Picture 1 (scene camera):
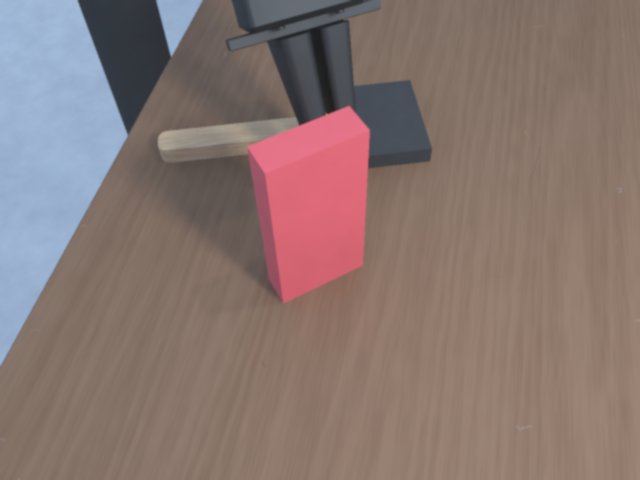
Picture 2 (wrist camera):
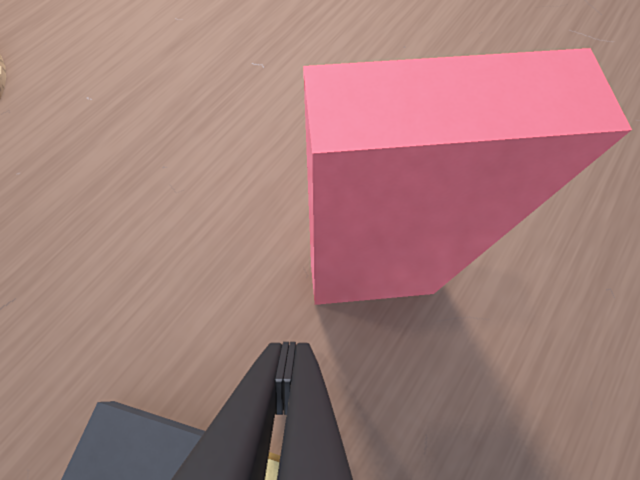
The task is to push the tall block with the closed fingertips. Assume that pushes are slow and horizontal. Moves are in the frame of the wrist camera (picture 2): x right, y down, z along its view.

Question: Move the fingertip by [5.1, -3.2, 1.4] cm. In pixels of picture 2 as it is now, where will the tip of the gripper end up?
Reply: [414, 269]

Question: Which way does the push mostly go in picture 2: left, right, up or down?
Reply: right

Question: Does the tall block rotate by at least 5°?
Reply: Yes.

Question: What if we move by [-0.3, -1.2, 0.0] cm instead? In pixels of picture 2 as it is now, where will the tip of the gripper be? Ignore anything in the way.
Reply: [280, 323]

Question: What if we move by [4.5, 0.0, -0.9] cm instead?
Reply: [415, 363]
